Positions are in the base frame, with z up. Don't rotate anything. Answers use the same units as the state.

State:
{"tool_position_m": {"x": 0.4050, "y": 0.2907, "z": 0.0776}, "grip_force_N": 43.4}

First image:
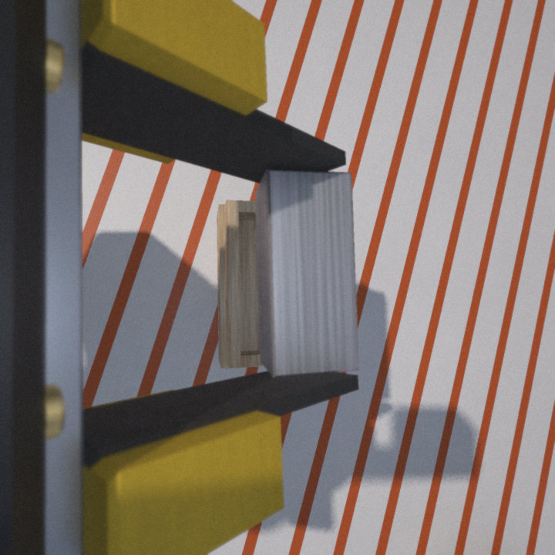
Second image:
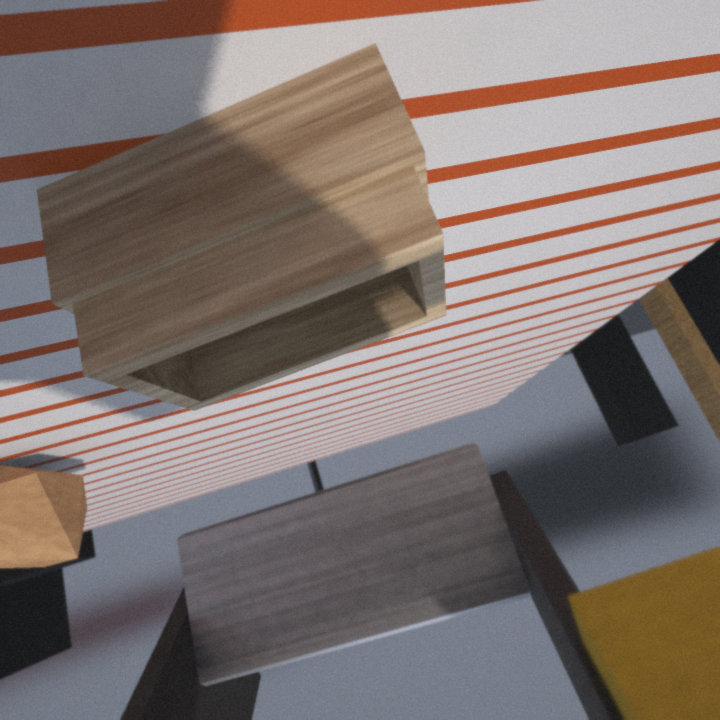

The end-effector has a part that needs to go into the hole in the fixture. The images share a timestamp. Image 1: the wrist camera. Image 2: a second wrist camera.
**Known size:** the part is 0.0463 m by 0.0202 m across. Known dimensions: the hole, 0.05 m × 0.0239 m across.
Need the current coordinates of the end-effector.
{"x": 0.4050, "y": 0.2907, "z": 0.0776}
